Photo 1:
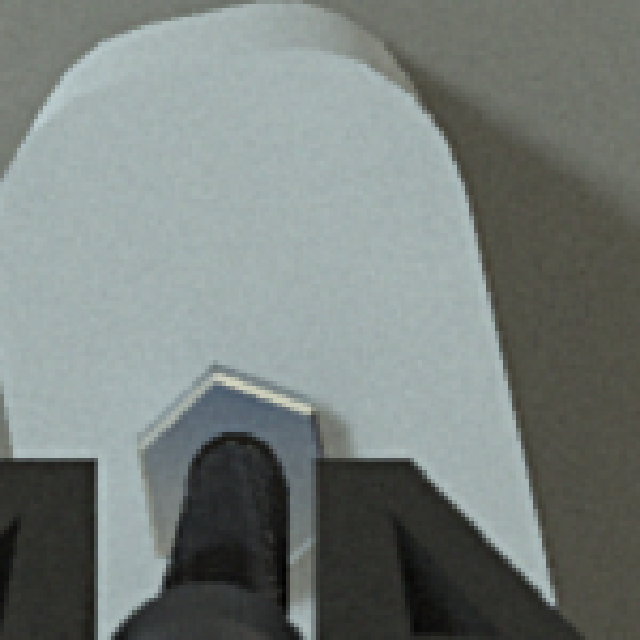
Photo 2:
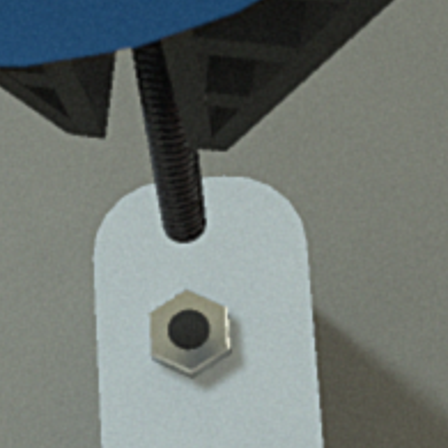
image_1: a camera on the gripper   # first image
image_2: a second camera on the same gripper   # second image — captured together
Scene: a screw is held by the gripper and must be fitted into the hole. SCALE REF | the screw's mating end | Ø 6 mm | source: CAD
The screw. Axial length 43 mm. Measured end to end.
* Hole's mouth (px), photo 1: x=235, y=485
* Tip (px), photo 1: x=238, y=499
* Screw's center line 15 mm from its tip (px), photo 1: x=228, y=568
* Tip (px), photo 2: x=184, y=225
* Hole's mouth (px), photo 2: x=188, y=329
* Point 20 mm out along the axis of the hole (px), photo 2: x=178, y=267
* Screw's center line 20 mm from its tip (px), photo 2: x=169, y=119
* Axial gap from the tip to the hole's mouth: 20.5 mm
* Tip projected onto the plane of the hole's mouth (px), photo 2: x=194, y=294
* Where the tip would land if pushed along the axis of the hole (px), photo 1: x=236, y=390
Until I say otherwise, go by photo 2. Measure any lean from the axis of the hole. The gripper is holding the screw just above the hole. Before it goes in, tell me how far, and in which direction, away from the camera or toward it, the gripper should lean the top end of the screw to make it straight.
7 degrees, toward the camera
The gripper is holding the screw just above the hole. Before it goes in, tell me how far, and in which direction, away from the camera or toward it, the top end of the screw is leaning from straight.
7 degrees, away from the camera
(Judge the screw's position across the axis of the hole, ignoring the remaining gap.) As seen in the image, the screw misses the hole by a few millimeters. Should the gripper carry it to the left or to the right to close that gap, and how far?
To the left, 1.7 mm
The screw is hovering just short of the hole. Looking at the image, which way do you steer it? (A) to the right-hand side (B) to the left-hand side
B
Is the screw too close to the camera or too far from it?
Too far
